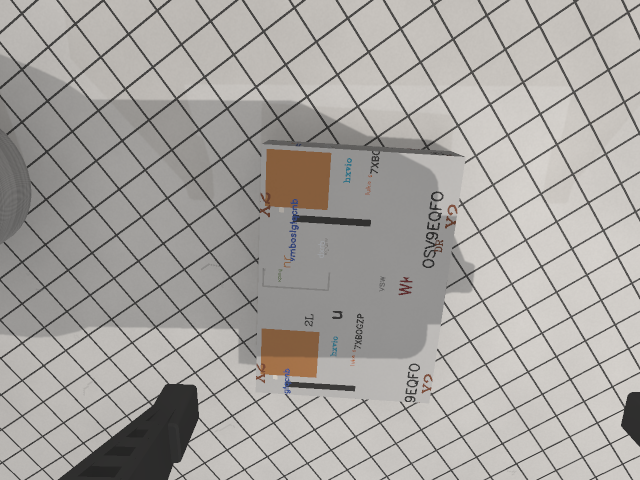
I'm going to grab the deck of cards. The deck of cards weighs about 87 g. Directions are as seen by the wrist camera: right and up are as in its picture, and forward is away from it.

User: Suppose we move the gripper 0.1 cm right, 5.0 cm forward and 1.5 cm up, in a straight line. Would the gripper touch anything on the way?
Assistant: No

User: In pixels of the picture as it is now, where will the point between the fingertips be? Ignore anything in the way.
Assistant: [385, 314]

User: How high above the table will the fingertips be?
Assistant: 1.6 cm

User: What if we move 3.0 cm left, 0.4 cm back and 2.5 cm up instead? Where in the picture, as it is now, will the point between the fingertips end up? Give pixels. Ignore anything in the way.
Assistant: [286, 308]

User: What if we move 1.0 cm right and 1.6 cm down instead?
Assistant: [448, 470]
